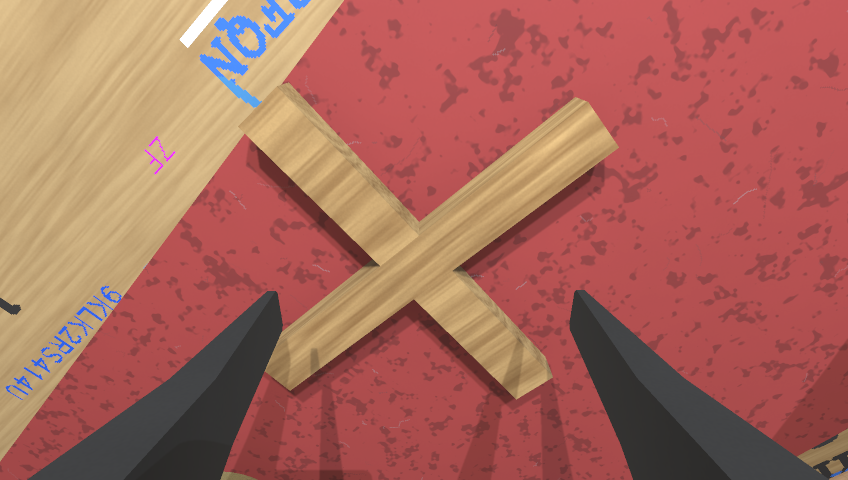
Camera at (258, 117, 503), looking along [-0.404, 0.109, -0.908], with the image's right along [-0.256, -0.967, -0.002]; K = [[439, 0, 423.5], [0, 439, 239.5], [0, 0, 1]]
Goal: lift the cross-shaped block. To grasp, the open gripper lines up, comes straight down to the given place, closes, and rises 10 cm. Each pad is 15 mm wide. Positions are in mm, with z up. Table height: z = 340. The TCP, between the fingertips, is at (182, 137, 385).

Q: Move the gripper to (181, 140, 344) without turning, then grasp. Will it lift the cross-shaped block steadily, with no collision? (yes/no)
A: yes

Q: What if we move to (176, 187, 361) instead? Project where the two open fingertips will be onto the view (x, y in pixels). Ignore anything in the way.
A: (184, 314) and (424, 314)

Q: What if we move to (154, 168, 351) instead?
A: (260, 333) and (480, 333)

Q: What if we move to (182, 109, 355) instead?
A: (374, 247) and (623, 246)
